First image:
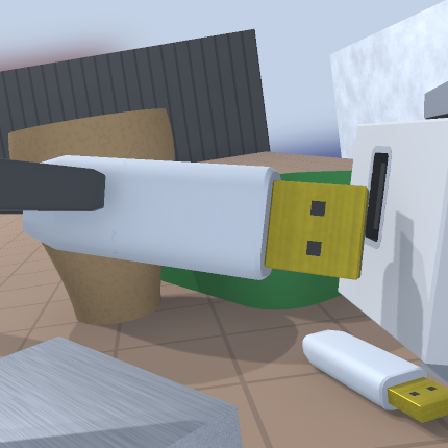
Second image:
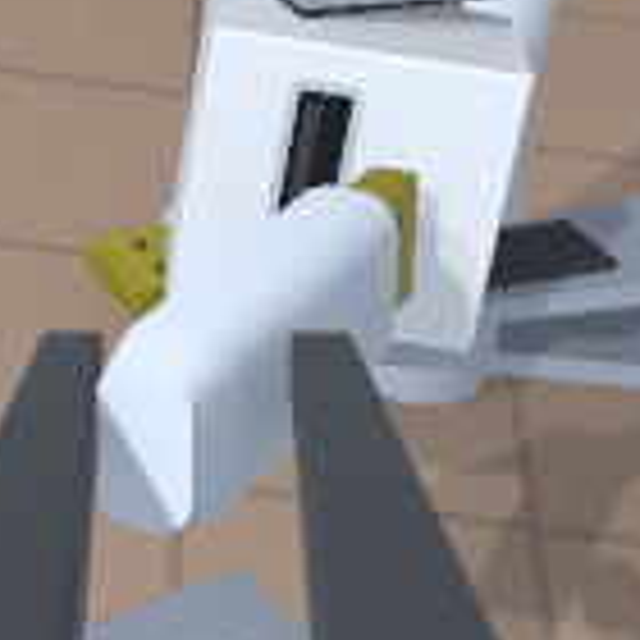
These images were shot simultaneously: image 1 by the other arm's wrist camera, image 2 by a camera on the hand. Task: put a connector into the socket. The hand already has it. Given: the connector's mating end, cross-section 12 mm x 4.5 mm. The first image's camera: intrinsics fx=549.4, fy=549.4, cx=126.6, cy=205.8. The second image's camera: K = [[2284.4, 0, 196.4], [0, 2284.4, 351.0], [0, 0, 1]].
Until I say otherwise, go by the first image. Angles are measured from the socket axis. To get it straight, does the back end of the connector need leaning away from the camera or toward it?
Toward the camera
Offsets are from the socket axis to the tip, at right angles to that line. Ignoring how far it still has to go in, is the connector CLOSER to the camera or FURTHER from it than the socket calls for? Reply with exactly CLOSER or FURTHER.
CLOSER
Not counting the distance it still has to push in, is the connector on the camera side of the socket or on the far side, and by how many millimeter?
On the camera side, 7 mm.
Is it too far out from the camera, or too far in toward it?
Too far in toward the camera, 7 mm.
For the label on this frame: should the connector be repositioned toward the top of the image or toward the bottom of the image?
Top
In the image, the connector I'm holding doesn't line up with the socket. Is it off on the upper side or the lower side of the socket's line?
lower
